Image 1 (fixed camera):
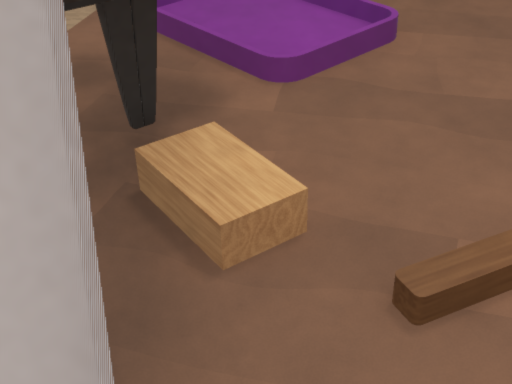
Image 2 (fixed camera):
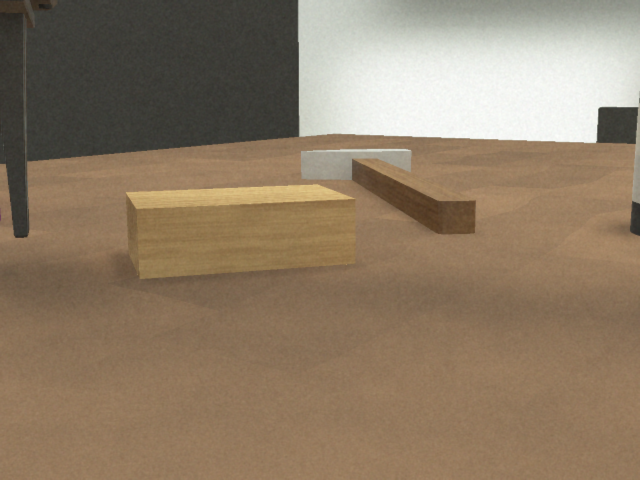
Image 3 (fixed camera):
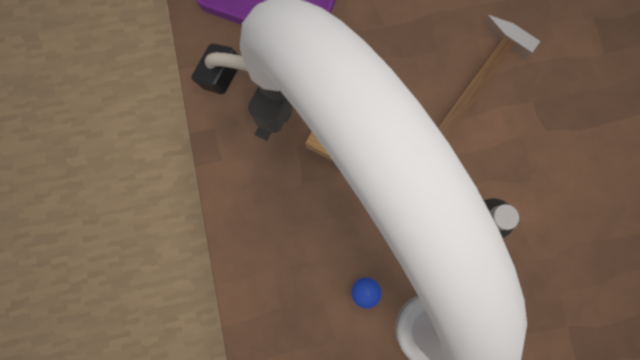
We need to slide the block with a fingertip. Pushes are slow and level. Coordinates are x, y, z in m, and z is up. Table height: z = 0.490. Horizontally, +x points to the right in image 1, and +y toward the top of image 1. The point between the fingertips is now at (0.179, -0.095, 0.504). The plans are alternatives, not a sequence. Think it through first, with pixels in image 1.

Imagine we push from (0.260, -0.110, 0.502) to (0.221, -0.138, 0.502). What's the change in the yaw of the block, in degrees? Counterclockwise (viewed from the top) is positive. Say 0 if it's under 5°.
Center of mass: (218, 188)
Path: (281, 138) to (211, 165)
Looking along the push, its line passes 0.023 m right of the center of mass.
Pushing on the right turns it counterclockwise.
Answer: 22

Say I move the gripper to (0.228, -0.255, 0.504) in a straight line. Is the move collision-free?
Path of the gripper's tip: (142, 125) to (211, 317)
Height above the table: 0.014 m to 0.014 m
After 0.040 m, a finger hits the block at (168, 137).
Answer: No.

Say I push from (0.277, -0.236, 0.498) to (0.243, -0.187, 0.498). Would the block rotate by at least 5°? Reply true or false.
Center of mass: (218, 188)
Path: (332, 294) to (251, 225)
Looking along the push, its line passes 0.001 m left of the center of mass.
That leaves almost no lever to turn it.
Answer: false

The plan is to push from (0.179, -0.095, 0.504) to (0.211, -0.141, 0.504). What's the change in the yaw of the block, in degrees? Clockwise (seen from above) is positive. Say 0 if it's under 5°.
Center of mass: (218, 188)
Path: (142, 125) to (191, 165)
The line of the push goes through the center of mass.
That leaves almost no lever to turn it.
Answer: 0

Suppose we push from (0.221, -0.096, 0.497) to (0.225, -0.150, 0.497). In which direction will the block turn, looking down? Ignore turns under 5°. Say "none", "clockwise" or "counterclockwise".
Center of mass: (218, 188)
Path: (215, 135) to (218, 185)
The line of the push goes through the center of mass.
That leaves almost no lever to turn it.
Answer: none
